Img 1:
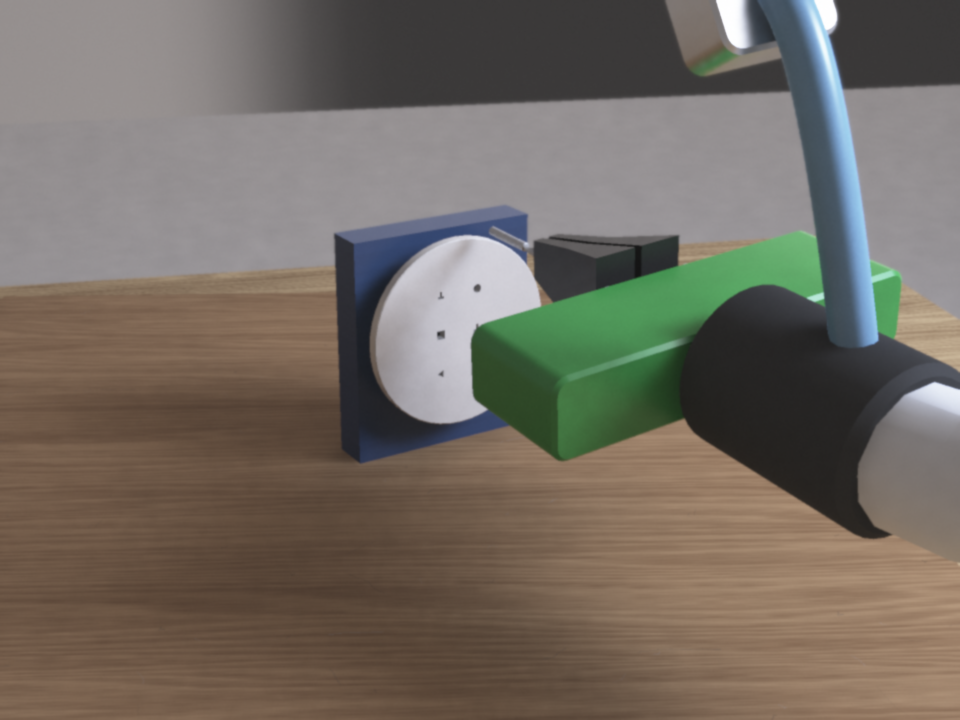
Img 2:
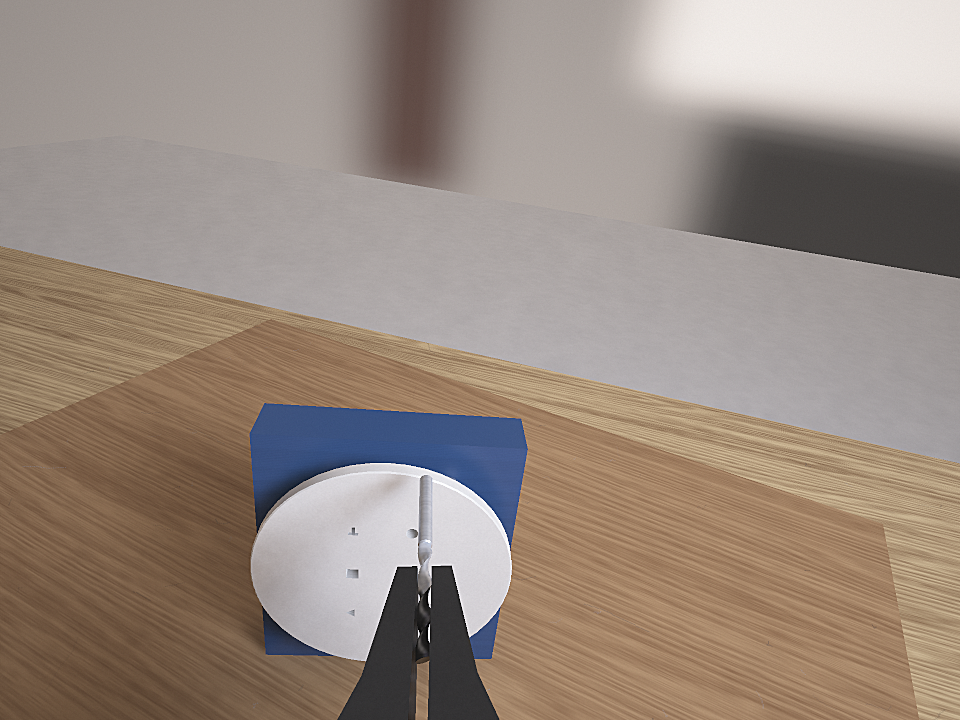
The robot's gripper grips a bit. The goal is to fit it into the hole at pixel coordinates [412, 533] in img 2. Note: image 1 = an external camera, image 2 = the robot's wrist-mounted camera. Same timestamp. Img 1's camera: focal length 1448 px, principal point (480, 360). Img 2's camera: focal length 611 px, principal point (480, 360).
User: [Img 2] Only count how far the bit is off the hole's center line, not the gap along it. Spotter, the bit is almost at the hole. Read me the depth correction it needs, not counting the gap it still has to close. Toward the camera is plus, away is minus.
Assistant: -26.0 mm
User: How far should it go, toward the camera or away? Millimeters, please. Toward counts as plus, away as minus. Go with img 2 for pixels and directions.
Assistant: -26.0 mm
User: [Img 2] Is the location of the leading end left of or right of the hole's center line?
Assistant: Right
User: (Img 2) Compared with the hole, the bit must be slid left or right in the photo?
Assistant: Left
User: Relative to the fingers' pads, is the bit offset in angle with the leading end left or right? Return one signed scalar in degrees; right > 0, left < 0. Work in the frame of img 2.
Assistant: -1
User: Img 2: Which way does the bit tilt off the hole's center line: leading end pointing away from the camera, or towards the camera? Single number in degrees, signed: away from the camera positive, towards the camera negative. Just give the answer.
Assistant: -2
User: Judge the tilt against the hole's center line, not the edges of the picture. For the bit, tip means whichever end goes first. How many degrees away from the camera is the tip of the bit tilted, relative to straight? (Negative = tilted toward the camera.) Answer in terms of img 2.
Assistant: -2°
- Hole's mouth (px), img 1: (477, 288)
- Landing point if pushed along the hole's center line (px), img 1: (482, 226)
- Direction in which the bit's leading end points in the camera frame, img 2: [-0.07, -0.49, 0.87]
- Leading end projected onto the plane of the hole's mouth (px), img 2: (426, 463)
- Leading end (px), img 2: (426, 479)
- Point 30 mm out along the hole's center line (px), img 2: (407, 616)
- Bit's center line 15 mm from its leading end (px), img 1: (512, 241)
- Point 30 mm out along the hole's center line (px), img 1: (517, 309)
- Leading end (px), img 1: (492, 230)
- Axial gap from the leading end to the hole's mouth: 7.0 mm
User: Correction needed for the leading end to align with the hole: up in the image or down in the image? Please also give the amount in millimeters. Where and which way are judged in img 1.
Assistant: 23.8 mm down
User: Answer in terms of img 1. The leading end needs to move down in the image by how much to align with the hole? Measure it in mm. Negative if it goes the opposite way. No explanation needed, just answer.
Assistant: 23.8
